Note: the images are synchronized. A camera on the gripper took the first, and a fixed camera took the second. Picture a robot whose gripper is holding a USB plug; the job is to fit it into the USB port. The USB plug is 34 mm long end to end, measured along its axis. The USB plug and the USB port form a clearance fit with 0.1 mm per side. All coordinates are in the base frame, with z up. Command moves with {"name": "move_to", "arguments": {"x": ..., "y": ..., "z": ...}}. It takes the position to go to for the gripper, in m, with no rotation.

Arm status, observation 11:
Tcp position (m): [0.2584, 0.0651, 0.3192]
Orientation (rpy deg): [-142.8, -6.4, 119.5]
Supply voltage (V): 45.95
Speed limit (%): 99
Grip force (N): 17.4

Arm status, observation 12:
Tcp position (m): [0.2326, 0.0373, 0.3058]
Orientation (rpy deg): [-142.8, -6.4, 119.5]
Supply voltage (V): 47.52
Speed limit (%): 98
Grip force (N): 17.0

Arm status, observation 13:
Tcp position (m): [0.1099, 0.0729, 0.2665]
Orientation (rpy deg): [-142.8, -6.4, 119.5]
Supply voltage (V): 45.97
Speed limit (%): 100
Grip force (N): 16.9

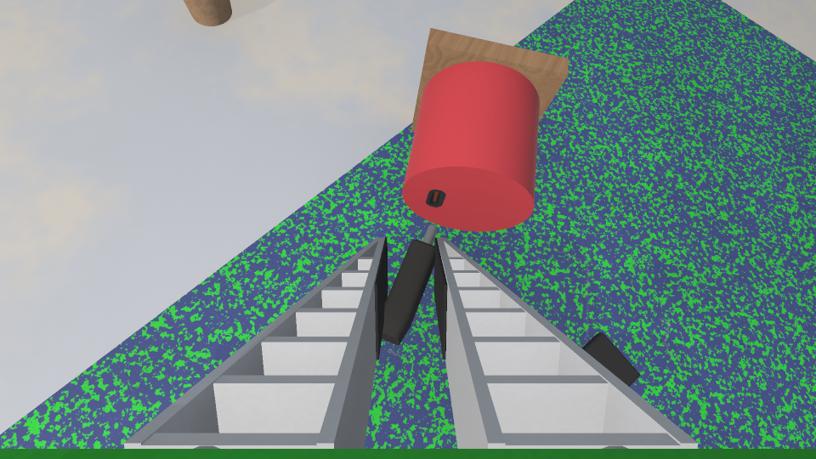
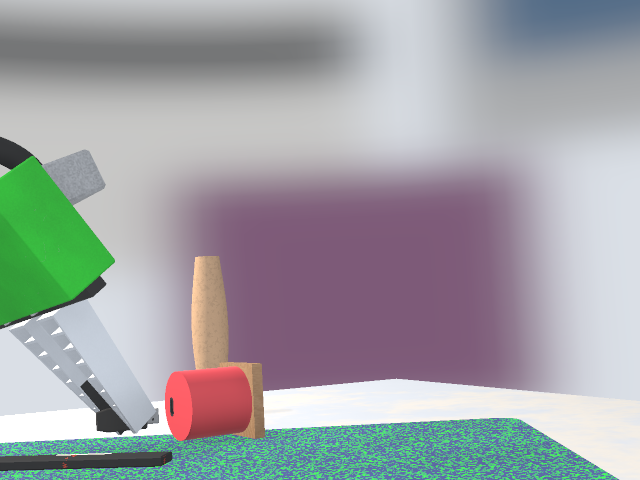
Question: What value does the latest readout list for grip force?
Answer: 16.9 N
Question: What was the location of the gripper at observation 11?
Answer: [0.2584, 0.0651, 0.3192]
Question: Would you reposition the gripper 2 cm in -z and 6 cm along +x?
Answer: {"name": "move_to", "arguments": {"x": 0.1699, "y": 0.0729, "z": 0.2465}}
